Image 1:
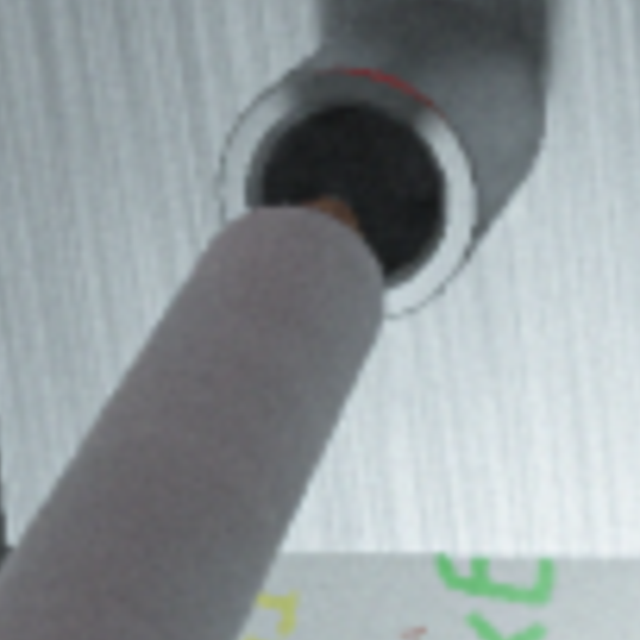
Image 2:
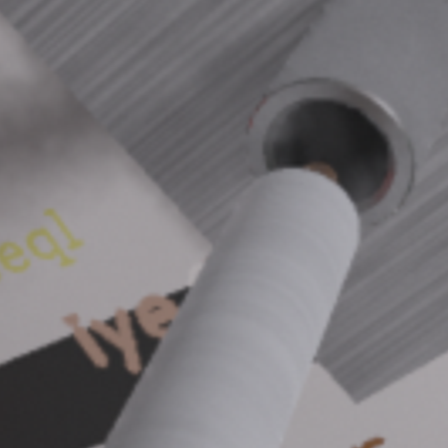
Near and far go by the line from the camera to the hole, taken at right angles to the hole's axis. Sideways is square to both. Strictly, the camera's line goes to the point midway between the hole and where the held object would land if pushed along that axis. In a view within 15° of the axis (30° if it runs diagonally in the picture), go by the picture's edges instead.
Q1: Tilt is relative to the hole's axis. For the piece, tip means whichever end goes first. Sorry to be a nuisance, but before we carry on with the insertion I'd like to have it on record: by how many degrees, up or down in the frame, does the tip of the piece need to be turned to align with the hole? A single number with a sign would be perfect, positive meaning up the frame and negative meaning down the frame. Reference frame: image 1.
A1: -7.4°
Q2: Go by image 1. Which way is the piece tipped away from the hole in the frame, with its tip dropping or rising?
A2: rising
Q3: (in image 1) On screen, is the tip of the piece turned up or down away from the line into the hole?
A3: up
